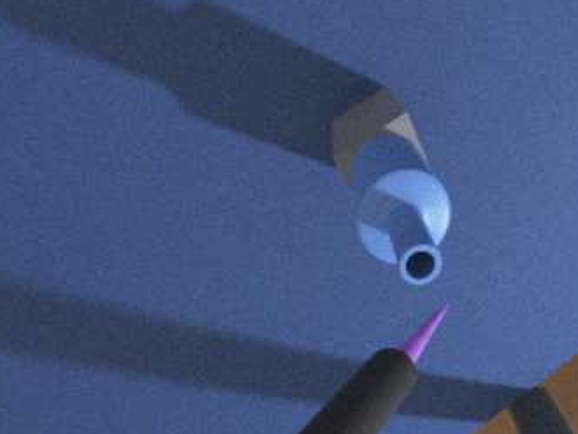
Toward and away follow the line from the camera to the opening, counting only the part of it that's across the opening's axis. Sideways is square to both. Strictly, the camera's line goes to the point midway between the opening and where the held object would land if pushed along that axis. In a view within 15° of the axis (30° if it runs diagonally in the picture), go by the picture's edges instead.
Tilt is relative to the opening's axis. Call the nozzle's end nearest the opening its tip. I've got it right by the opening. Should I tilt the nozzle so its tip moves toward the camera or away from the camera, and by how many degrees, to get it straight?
Tip toward the camera, 17°
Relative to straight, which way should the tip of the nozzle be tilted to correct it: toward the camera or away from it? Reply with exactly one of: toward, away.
toward
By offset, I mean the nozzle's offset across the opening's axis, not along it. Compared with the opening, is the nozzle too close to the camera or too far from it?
Too close
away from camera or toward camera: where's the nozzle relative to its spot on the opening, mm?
toward camera, 1 mm
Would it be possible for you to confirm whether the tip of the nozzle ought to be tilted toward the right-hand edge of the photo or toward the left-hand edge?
It ought to be tilted toward the left-hand edge.
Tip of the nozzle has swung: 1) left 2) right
2
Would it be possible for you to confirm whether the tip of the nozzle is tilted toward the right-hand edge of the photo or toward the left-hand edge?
It is tilted toward the right-hand edge.
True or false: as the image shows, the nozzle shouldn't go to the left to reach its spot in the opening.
False
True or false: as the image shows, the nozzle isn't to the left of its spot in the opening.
True
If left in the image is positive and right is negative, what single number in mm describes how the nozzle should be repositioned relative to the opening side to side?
+3 mm
